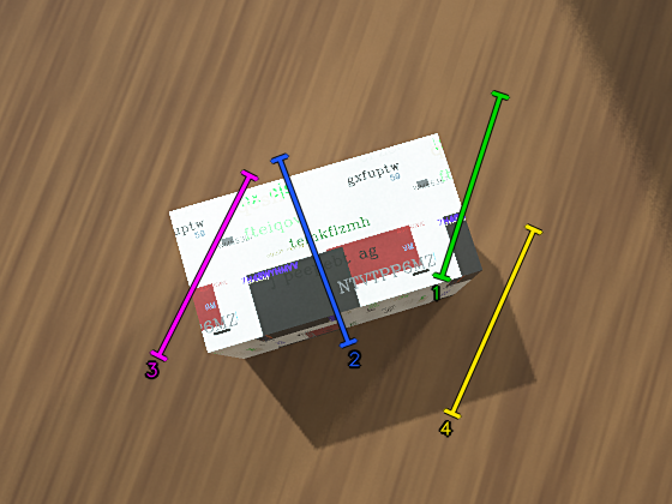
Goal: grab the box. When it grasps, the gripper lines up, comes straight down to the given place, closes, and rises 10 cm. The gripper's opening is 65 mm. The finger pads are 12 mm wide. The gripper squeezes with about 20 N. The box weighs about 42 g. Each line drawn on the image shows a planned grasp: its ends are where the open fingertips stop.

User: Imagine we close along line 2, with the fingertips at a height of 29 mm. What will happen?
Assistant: It's held firmly, and lifts cleanly.
